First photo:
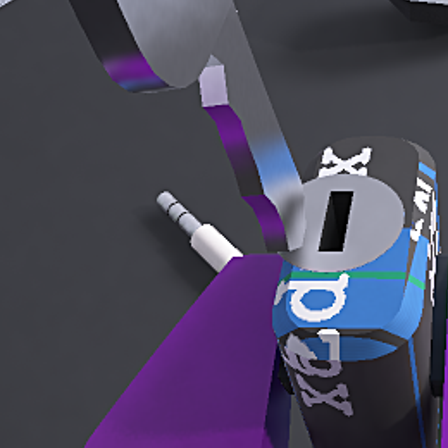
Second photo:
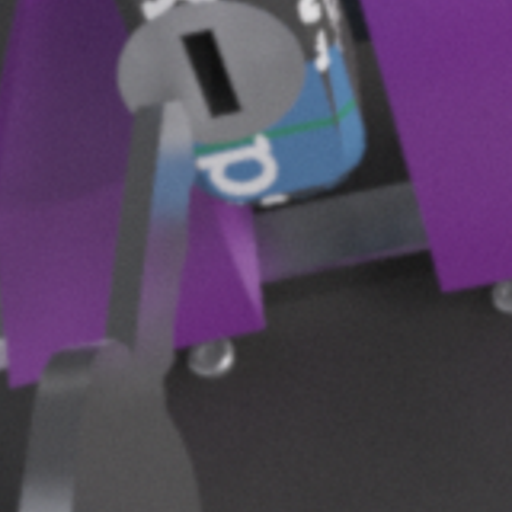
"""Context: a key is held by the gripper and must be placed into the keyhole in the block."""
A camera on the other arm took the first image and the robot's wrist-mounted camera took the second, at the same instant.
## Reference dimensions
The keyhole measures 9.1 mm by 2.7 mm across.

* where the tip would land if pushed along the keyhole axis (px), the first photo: (293,239)
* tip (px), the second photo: (170,114)
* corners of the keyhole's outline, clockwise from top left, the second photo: (179,35), (212,27), (242,111), (211,118)
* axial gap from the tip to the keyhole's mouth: 0.4 mm
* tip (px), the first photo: (293,237)
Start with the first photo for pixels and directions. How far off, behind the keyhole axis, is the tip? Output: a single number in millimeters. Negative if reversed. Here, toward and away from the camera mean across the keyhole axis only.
-1.4
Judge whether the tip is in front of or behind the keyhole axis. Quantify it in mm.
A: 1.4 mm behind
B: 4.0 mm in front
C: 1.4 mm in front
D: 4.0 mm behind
C
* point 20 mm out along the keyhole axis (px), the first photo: (311,69)
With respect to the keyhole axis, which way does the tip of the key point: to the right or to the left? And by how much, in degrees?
right, 7.3 degrees
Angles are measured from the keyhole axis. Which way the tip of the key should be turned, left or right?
It should be turned to the left.
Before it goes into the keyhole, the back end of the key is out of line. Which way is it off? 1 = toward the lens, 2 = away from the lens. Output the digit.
1
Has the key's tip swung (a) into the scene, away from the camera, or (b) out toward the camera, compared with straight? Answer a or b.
a
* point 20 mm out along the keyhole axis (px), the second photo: (213,247)
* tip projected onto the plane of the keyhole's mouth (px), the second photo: (170,111)
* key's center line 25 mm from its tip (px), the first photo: (216,56)
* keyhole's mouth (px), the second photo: (211,74)
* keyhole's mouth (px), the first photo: (336,220)
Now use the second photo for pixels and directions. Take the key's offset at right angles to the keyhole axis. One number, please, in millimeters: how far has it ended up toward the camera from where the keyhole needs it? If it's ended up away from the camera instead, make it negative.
-3.9 mm
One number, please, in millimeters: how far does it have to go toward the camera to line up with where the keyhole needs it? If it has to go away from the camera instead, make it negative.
+3.9 mm
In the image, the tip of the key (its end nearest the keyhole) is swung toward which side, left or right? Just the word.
right
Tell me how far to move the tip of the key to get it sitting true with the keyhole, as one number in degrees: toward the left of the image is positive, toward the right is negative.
4.6°
